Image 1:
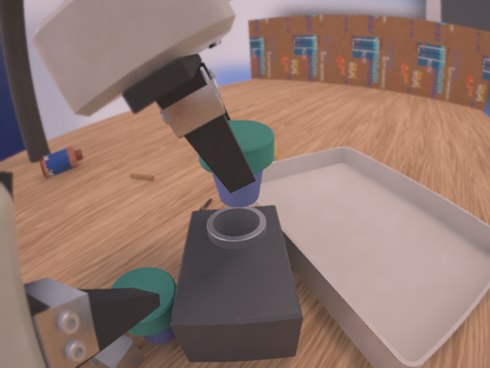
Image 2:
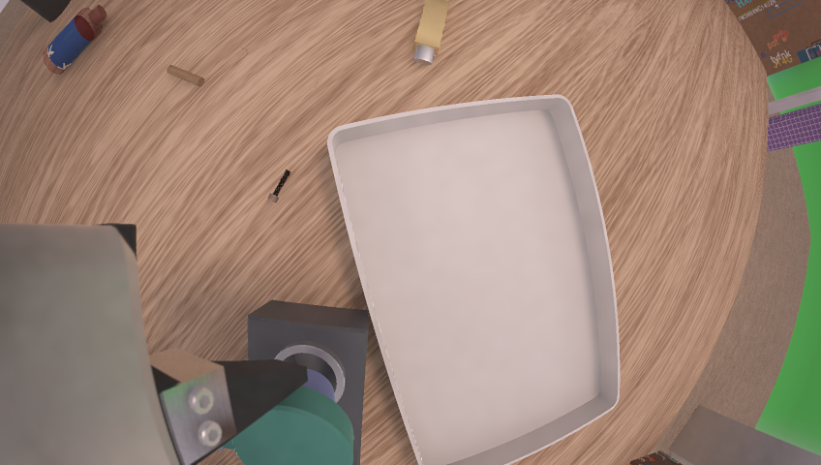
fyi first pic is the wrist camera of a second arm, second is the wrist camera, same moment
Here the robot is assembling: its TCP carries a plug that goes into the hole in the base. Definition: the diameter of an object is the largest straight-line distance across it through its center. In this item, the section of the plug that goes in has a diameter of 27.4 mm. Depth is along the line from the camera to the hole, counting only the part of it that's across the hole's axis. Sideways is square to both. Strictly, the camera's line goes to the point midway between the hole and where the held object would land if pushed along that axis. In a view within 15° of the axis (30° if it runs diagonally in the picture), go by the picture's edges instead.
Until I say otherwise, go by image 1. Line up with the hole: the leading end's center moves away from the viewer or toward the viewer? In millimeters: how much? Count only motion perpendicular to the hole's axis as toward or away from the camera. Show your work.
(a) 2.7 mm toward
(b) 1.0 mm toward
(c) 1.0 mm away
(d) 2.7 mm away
Image 1: leading end at [239, 195], hole at [236, 221]
Image 2: leading end at [307, 392], hole at [306, 380]
Let g be the gap along the axis, d the offset away from image 1's camera, and s the offset to the right in image 1
s ≈ 3.1 mm
In image 1 it looks 14.4 mm out along the axis: 0.81 g + 0.59 d - 0.01 s = 14.4
In image 2 it looks 4.2 mm out along the axis: 0.47 g - 0.83 d - 0.31 s = 4.2
Solving: g = 15.8 mm, d = 2.7 mm
Answer: a
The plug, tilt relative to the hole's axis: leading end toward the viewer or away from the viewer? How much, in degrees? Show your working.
If it were straight, the plug would be seen about 59° from end-on
It's seen about 53° from end-on
Its rear end leans 59 - 53 = 6° toward the viewer, so its leading end points away from the viewer
Answer: 6° away
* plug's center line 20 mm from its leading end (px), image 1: [237, 163]
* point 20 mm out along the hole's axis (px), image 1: [233, 191]
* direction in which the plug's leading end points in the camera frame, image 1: [0.05, 0.83, 0.56]
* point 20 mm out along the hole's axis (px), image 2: [298, 401]
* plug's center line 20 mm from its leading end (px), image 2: [298, 422]
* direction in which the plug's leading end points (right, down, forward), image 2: [-0.13, -0.09, 0.99]
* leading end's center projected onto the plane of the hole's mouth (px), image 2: [312, 376]
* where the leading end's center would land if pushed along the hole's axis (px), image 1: [241, 218]
